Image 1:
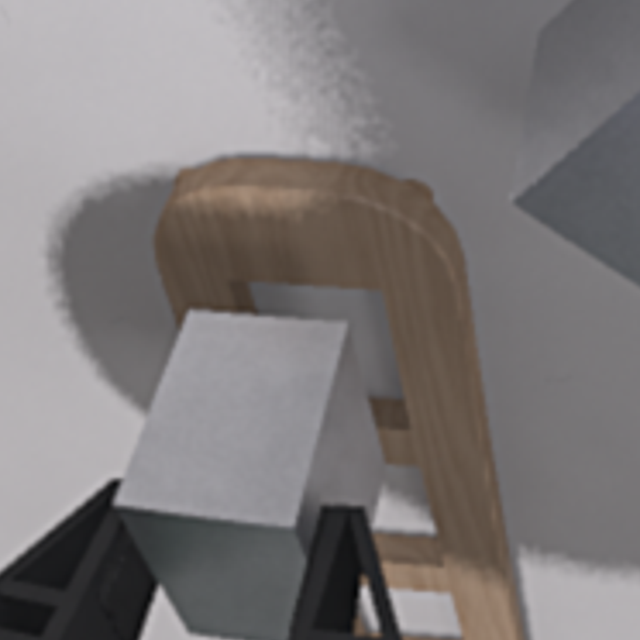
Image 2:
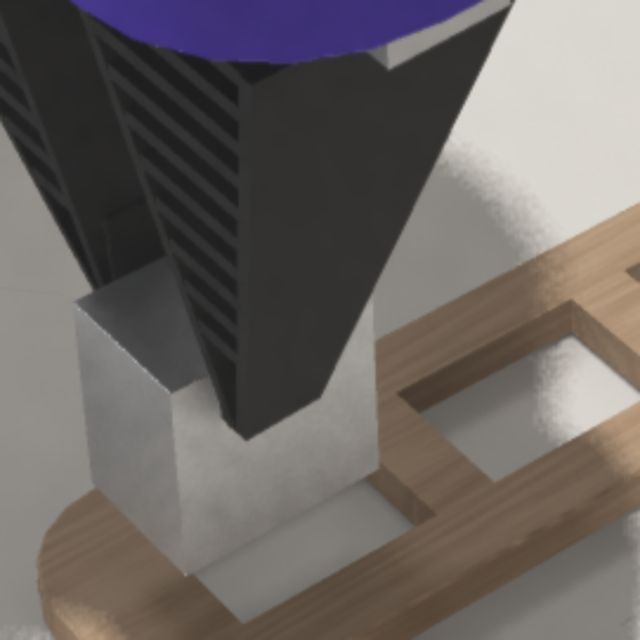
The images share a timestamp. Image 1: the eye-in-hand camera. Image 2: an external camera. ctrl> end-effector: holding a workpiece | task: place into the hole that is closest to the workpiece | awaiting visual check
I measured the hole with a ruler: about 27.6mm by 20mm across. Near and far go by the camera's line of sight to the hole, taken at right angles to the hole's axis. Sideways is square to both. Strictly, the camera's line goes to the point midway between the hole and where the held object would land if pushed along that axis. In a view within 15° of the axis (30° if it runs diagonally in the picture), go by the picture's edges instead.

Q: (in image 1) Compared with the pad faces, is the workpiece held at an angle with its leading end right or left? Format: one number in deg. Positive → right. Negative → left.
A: 0

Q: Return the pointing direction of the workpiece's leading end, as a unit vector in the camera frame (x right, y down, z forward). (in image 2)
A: [-0.04, 0.80, 0.60]

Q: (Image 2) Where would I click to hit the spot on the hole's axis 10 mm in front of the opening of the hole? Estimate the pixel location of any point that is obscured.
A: [288, 459]

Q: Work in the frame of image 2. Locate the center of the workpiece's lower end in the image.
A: [236, 476]

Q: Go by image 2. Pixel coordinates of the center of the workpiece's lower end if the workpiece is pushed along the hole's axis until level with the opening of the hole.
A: [241, 548]

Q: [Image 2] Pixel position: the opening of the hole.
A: [292, 520]

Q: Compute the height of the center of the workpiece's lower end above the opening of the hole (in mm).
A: 11.8 mm

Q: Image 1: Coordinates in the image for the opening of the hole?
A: [322, 360]

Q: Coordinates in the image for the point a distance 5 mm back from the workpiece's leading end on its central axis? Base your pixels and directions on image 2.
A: [233, 444]

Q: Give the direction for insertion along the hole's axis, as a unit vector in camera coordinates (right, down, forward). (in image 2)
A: [-0.04, 0.80, 0.60]

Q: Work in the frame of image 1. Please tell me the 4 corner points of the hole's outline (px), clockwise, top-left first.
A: [227, 279], [381, 290], [411, 430], [271, 419]

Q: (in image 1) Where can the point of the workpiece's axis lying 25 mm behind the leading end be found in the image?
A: [241, 565]

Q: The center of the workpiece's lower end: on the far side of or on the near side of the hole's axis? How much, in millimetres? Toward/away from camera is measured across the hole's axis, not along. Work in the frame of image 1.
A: near side, 6.8 mm

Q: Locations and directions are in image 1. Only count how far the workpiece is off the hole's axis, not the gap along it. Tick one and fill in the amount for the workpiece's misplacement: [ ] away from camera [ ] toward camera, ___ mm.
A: Toward camera, 6.8 mm

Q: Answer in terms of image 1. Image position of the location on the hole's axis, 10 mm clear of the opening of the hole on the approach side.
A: [306, 418]

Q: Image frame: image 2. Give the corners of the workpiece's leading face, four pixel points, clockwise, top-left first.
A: [91, 483], [283, 381], [379, 469], [186, 576]

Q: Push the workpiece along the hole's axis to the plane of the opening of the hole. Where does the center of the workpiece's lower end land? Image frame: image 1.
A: [312, 322]

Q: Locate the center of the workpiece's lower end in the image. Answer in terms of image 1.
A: [291, 392]
